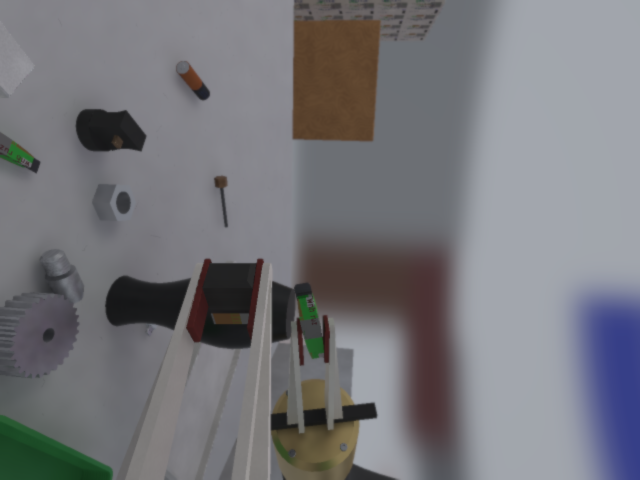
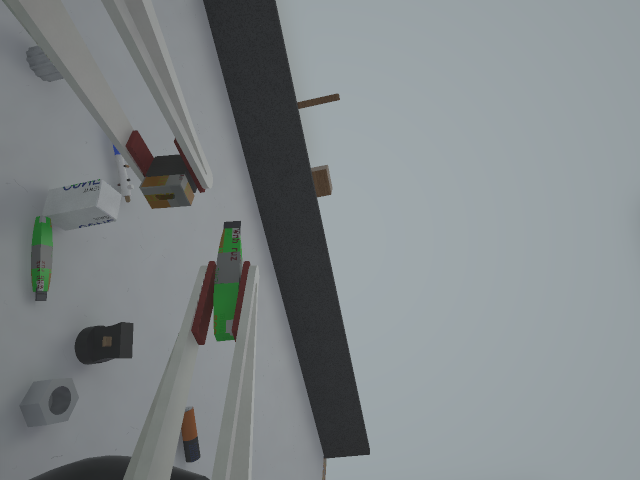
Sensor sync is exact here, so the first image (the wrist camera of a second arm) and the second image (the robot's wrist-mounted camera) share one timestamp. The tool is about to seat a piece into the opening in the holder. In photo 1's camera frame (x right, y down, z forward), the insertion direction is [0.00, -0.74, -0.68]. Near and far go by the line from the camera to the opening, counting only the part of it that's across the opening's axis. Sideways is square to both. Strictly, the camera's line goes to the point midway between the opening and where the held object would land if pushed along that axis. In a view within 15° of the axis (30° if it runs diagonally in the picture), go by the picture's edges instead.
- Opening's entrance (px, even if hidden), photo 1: (239, 311)
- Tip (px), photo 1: (301, 284)
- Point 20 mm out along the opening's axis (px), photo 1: (245, 339)
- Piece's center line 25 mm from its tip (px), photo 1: (309, 318)
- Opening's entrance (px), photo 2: (165, 197)
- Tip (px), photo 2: (232, 222)
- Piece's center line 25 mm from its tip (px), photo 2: (229, 265)
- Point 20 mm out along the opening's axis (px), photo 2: (150, 232)
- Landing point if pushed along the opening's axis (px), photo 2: (233, 219)
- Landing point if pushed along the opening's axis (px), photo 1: (301, 282)
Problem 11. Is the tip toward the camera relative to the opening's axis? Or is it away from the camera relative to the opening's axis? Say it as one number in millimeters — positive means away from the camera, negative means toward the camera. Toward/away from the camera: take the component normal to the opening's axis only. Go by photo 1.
+10.4
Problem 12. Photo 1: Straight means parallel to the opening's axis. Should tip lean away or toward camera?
toward
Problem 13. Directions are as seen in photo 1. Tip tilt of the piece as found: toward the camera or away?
As found, the tip is tilted 2.3° away from the camera.
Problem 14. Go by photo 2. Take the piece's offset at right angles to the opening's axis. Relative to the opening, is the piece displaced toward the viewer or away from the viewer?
Away from the viewer
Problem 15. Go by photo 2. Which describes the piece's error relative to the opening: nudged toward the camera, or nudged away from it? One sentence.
It's nudged away from the camera.
